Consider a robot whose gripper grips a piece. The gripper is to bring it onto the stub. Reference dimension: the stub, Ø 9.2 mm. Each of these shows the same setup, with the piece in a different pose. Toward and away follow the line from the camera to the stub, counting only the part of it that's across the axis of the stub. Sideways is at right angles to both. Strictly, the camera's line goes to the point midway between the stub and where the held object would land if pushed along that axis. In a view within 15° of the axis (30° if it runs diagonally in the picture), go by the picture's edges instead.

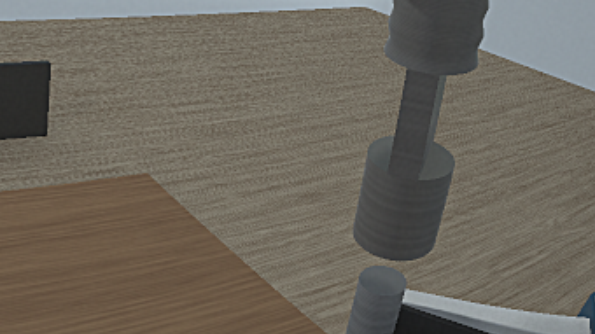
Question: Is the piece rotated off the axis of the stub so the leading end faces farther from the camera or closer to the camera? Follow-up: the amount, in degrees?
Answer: 0 deg
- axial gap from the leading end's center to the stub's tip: 10.5 mm

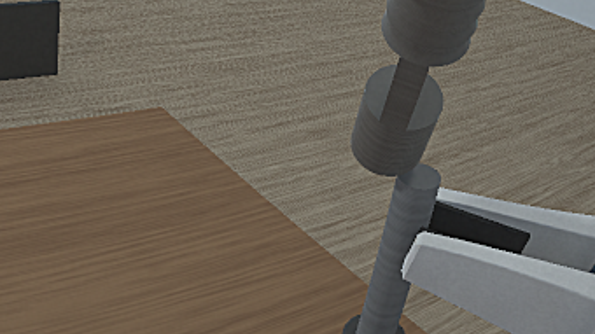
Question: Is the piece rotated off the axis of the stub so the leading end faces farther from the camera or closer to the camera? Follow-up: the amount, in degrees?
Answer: farther, 23 deg
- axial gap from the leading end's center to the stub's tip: 3.7 mm
